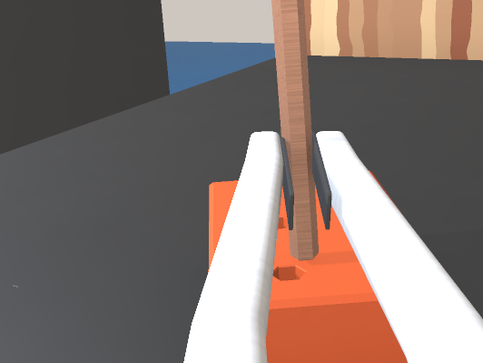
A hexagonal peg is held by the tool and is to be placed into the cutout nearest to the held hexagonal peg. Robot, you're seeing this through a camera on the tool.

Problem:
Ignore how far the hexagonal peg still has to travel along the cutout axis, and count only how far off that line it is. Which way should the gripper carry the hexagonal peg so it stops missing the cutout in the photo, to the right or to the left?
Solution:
It should carry it to the left.
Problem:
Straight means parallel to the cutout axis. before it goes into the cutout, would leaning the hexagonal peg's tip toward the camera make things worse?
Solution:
no
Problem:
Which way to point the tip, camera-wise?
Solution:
Toward the camera.
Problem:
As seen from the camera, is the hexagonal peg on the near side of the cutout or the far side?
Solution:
far
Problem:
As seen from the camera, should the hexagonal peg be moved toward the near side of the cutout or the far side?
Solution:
near
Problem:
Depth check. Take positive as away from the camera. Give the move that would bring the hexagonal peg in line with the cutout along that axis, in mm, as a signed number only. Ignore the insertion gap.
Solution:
-7.8
